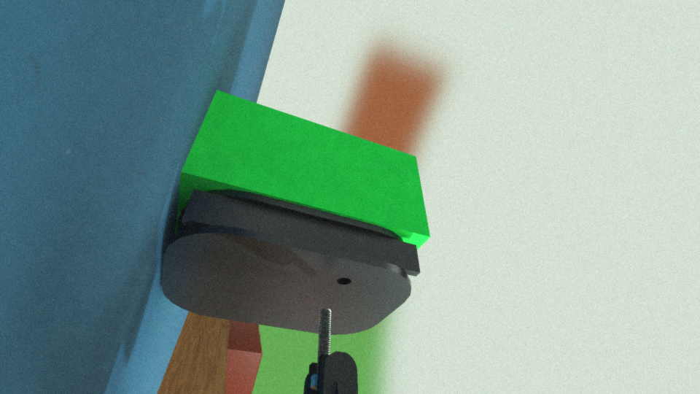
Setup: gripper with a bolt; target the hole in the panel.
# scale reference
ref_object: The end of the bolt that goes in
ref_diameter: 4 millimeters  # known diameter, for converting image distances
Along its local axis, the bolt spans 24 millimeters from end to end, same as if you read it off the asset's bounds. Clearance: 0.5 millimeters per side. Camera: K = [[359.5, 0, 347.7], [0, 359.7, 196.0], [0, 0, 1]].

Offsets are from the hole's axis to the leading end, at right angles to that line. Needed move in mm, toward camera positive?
4.0 mm
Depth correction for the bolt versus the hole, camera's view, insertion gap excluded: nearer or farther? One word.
nearer
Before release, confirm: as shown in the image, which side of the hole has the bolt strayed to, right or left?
Left
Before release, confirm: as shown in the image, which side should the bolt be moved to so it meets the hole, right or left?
Right
